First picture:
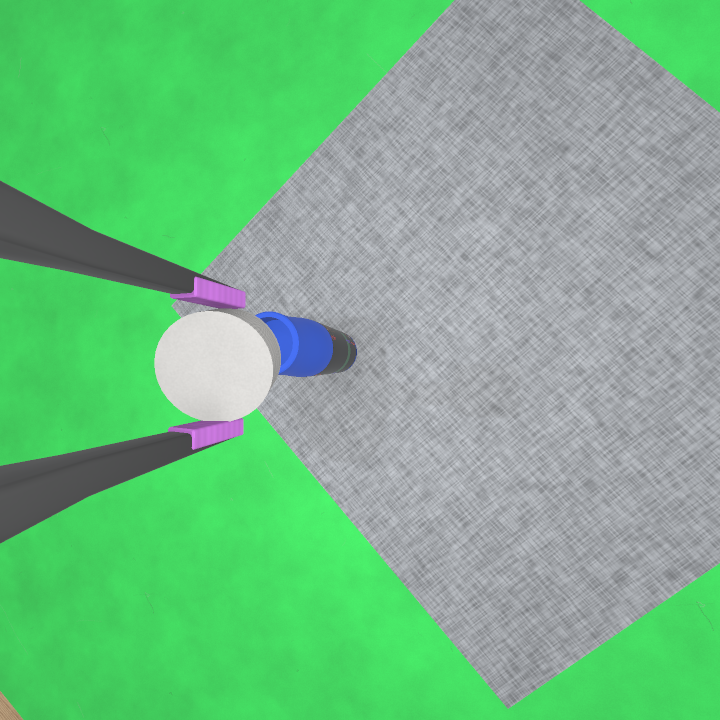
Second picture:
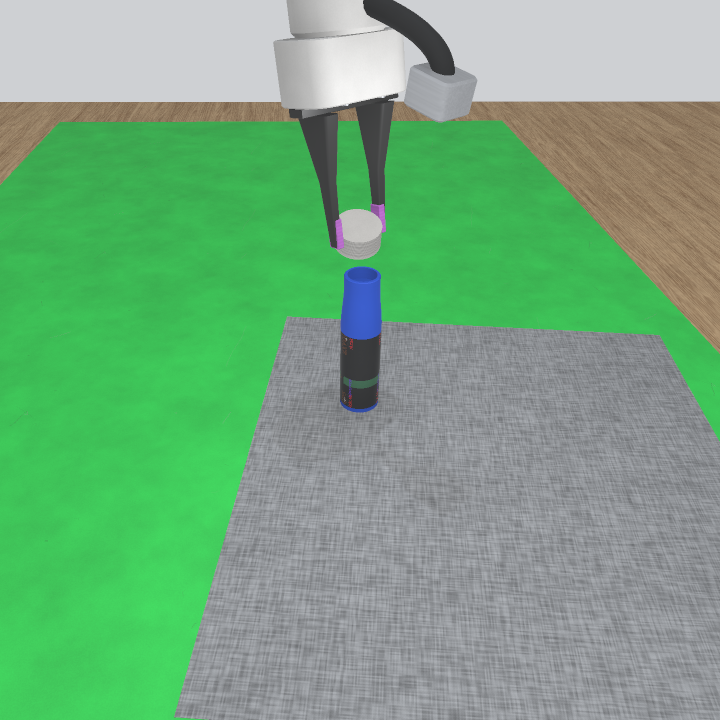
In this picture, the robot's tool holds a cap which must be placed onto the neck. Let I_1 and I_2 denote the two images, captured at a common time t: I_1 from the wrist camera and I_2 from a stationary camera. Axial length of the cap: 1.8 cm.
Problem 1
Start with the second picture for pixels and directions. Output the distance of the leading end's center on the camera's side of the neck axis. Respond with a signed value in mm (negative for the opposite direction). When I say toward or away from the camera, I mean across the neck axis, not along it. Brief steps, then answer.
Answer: The second picture: leading end at (357, 242), neck at (362, 274)
The first picture: leading end at (231, 357), neck at (267, 343)
Let g be the gap along the axis, d the offset away from the second picture's camera, and s the offset to the right in the second picture
s ≈ -4.8 mm
In the second picture it looks 24.1 mm out along the axis: 0.88 g + 0.47 d = 24.1
In the first picture it looks 6.7 mm across the axis (down is positive): -0.61 d - 0.79 s = 6.7
Solving: g = 29.9 mm, d = -4.8 mm
=> 4.8
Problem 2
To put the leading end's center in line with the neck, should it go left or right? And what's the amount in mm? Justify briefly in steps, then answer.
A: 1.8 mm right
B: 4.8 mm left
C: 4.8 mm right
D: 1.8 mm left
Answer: Leading end at (357, 242), neck at (362, 274)
Gap along the axis ≈ 29.9 mm
Pushed straight on, it lands at (356, 277)
Its miss has a component of 6.0 px left
Scale that way ≈ 1.25 px/mm
Offset = 6.0 / 1.25 = 4.8 mm
=> C
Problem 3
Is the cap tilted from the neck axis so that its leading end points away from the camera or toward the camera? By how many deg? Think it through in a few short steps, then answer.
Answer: If it were straight, the cap would be seen about 65° from end-on
It's seen about 45° from end-on
Its rear end leans 65 - 45 = 20° toward the camera, so its leading end points away from the camera
=> Away, 20°
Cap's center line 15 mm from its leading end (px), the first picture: (218, 366)
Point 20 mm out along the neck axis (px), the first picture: (245, 340)
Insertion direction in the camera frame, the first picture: [0.18, 0.00, 0.98]
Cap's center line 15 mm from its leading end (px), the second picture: (358, 228)
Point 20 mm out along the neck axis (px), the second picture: (363, 251)
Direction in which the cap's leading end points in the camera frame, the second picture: [-0.05, 0.58, 0.81]
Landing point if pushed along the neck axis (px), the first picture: (267, 358)
